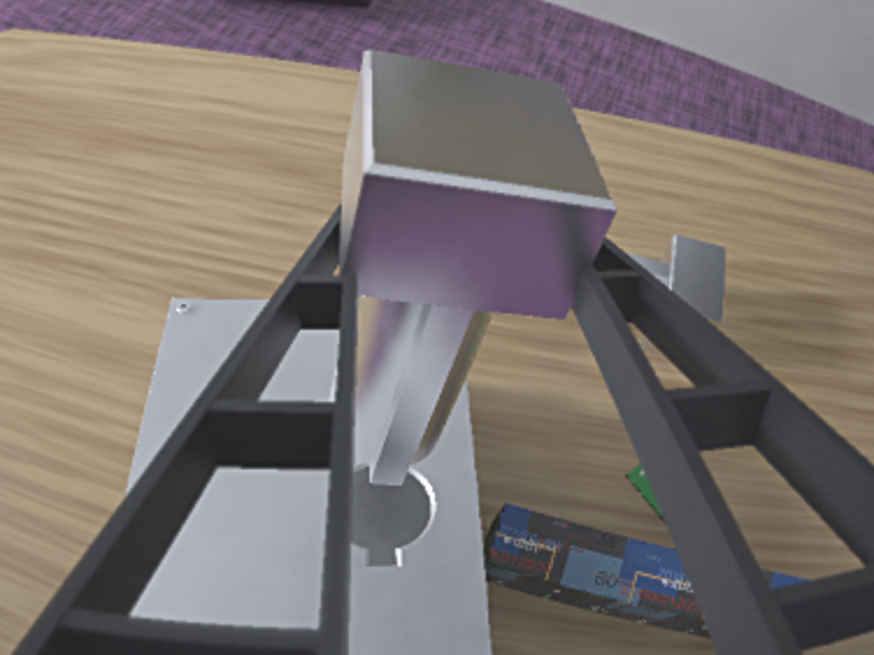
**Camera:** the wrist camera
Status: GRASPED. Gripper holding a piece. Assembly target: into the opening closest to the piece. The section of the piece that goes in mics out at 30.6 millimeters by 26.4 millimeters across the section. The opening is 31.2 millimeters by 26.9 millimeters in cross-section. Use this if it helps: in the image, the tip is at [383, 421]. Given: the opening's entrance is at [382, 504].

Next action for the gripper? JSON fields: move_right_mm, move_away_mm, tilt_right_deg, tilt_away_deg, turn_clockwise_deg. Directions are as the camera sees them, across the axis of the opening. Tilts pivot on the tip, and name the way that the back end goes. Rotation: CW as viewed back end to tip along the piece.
{"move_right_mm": -0.1, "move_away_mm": 0.0, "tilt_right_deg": -11, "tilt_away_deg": -2, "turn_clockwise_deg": 0}

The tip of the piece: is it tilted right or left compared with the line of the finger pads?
Left

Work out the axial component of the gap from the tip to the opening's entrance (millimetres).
41.5 mm

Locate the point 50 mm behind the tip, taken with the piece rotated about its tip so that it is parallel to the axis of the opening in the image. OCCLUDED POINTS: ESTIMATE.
[385, 262]

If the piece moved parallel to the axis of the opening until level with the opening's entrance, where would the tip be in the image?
[382, 505]
